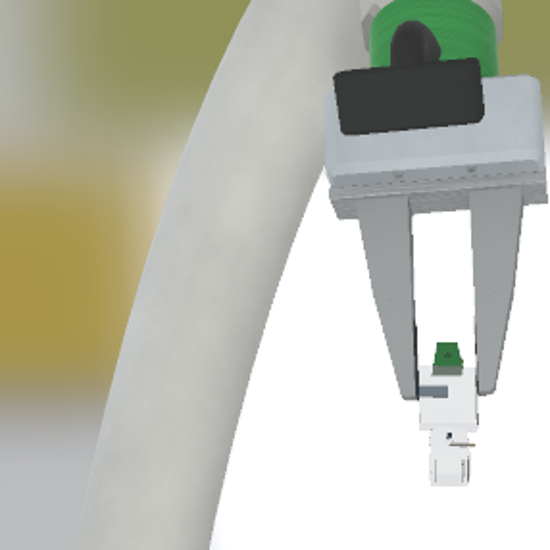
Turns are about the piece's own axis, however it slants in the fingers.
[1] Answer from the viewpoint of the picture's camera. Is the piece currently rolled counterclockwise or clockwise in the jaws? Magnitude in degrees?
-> 10° clockwise
